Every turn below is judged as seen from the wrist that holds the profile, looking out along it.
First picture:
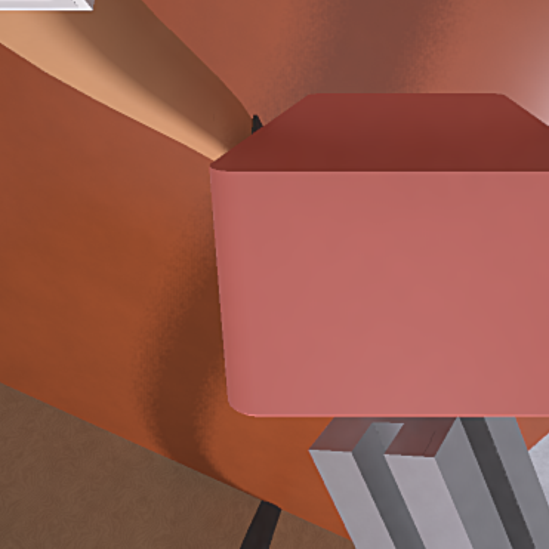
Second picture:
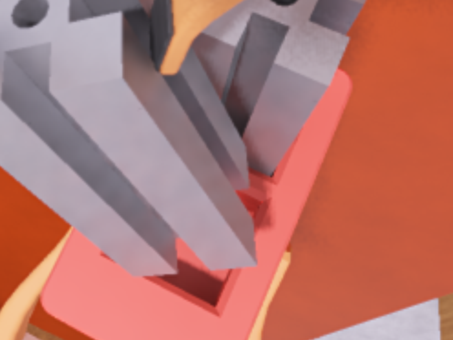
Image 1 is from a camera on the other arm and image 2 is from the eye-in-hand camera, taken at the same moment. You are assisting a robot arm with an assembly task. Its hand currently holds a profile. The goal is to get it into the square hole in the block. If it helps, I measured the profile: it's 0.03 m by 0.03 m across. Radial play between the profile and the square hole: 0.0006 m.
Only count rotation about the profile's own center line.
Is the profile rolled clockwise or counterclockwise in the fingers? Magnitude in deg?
clockwise, 3°
